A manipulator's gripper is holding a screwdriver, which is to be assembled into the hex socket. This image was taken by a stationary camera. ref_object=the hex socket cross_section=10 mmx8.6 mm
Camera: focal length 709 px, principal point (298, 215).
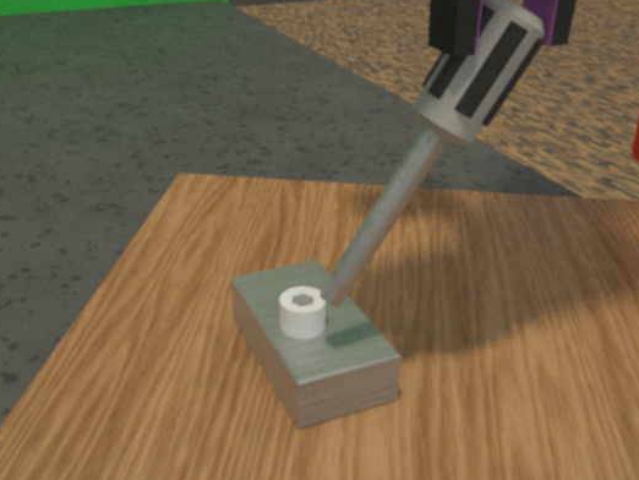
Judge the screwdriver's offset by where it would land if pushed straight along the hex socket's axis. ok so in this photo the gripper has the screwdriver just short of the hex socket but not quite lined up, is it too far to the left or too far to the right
too far to the right

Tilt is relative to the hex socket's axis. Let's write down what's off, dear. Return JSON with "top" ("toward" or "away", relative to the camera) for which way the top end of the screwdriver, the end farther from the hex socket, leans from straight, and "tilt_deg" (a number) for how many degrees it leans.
{"top": "away", "tilt_deg": 7}

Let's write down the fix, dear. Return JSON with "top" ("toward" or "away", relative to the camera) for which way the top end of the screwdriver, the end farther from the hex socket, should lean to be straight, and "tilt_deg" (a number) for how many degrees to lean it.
{"top": "toward", "tilt_deg": 7}

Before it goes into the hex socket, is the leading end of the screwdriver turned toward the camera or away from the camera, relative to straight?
toward

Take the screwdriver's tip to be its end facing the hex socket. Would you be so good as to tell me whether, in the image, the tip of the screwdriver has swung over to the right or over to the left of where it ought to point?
It has swung 29° over to the left.

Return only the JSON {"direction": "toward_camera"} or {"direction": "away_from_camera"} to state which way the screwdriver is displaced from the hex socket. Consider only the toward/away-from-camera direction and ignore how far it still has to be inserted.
{"direction": "toward_camera"}
